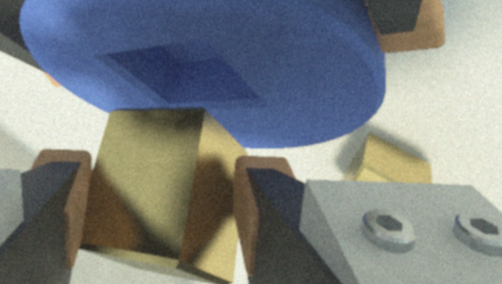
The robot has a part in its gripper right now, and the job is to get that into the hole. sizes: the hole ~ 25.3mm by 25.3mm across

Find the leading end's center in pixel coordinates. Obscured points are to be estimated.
(181, 127)
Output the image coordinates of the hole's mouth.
(182, 81)
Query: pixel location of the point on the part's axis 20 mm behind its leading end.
(159, 237)
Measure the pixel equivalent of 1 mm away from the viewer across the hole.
1.9
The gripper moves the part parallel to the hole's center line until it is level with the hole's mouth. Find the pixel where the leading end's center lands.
(193, 75)
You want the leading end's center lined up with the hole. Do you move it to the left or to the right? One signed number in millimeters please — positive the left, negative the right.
2.0
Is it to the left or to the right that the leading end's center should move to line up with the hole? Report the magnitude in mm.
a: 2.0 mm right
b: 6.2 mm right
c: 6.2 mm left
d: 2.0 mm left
d
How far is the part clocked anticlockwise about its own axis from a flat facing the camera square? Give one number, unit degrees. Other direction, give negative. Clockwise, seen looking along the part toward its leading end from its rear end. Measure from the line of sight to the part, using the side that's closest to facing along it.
31
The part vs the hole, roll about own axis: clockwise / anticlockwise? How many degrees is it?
clockwise, 6°
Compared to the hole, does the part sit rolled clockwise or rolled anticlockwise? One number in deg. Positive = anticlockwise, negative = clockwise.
-6
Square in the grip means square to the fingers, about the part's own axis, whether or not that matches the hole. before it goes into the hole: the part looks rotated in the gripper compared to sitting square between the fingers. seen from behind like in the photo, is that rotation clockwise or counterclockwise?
counterclockwise
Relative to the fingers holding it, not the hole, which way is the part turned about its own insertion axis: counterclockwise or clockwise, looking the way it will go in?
Counterclockwise
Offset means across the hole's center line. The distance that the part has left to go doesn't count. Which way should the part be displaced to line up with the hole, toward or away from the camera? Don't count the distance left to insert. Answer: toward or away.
away
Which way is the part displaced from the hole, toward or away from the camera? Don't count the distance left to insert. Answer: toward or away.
toward
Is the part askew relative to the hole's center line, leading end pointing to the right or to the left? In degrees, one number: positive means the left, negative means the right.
1
